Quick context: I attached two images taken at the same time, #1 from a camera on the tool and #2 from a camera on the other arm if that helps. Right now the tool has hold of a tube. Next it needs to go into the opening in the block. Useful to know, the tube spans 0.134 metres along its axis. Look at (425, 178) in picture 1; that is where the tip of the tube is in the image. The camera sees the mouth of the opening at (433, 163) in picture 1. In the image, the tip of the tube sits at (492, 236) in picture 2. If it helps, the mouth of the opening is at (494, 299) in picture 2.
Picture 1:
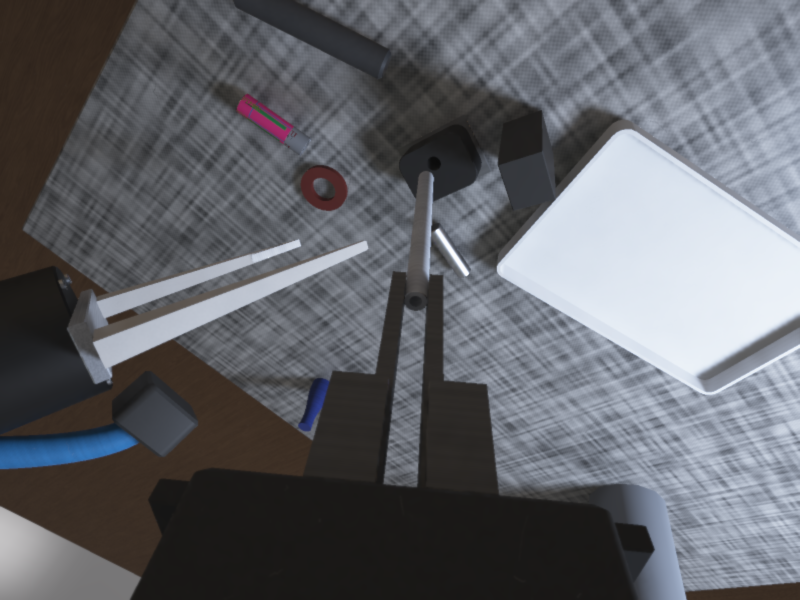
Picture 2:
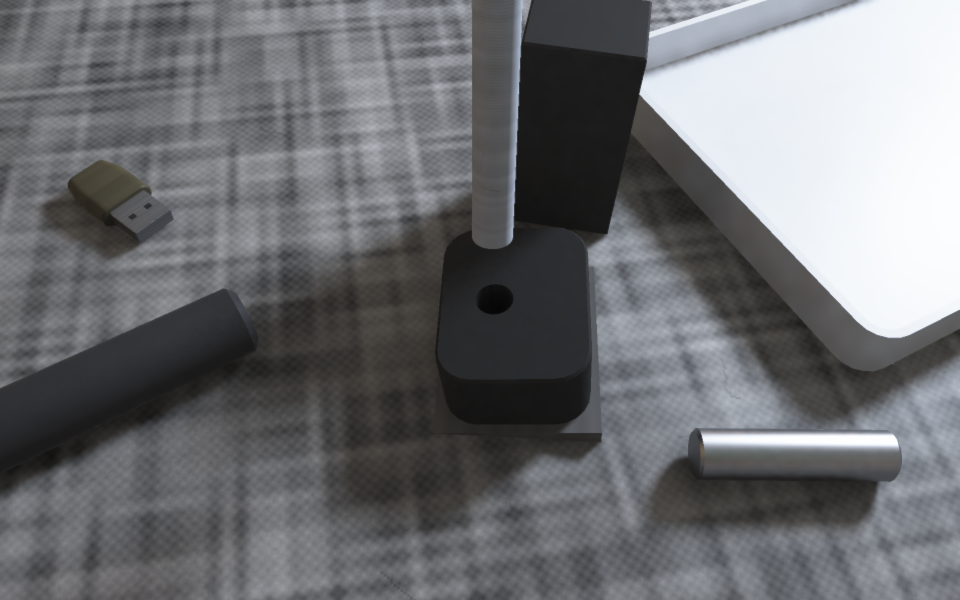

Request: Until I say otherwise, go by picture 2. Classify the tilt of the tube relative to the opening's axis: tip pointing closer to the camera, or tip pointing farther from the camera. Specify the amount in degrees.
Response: closer, 10°
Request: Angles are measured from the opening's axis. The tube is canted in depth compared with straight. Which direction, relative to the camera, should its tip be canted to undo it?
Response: Away from the camera
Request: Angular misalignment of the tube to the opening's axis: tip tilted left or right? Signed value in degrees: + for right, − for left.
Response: -6
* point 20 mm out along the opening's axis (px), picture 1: (426, 174)
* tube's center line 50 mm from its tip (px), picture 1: (423, 211)
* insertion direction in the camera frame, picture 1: [0.27, -0.54, 0.79]
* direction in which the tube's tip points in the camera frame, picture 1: [0.07, -0.55, 0.83]
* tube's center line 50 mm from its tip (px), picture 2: (496, 13)
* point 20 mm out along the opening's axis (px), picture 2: (487, 244)
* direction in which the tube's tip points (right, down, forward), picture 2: [-0.01, 0.73, 0.68]
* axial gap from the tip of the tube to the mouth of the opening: 0.023 m
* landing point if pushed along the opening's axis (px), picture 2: (499, 300)
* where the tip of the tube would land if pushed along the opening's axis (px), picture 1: (434, 165)
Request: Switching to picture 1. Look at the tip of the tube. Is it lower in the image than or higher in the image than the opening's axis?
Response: lower
